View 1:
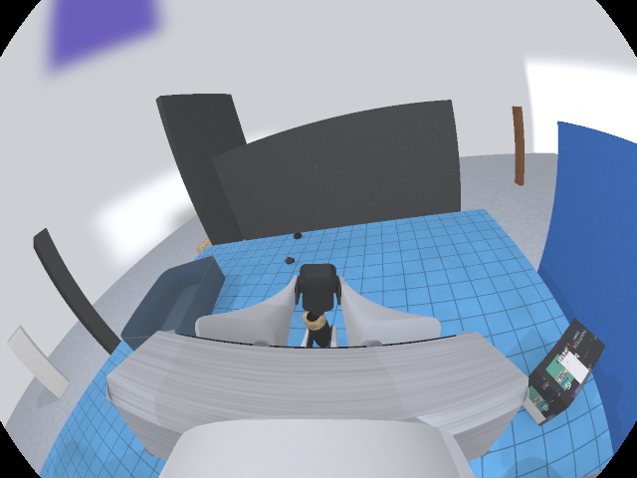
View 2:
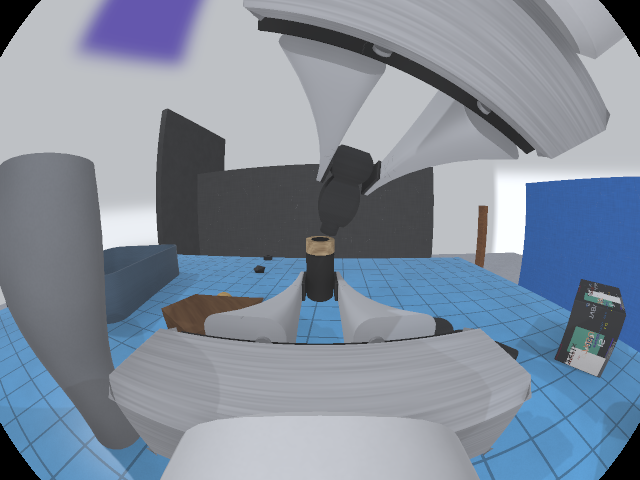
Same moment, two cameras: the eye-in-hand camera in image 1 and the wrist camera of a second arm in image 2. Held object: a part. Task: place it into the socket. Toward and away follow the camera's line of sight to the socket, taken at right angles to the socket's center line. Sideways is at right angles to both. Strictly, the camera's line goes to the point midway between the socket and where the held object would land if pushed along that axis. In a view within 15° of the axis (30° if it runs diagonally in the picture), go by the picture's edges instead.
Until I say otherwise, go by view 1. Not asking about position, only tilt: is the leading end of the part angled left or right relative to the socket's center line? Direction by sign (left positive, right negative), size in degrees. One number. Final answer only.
+10.2

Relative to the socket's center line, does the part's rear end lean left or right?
Right

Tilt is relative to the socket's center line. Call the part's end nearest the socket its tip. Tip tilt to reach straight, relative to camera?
15.4° toward the camera.
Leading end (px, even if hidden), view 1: [317, 310]
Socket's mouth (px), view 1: [313, 315]
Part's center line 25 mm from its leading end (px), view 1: [317, 295]
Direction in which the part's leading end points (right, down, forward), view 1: [0.00, 0.70, 0.71]
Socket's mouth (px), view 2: [320, 239]
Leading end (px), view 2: [328, 232]
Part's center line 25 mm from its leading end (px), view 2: [340, 195]
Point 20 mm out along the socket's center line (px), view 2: [320, 207]
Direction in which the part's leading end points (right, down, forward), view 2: [-0.28, 0.88, 0.38]
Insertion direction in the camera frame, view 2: [-0.01, 0.97, 0.24]
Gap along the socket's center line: 4.0 mm
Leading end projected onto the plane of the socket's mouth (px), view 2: [328, 238]
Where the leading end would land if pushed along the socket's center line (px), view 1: [319, 313]

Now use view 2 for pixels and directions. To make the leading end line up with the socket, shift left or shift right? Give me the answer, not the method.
Left

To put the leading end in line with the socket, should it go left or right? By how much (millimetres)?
4.9 mm left
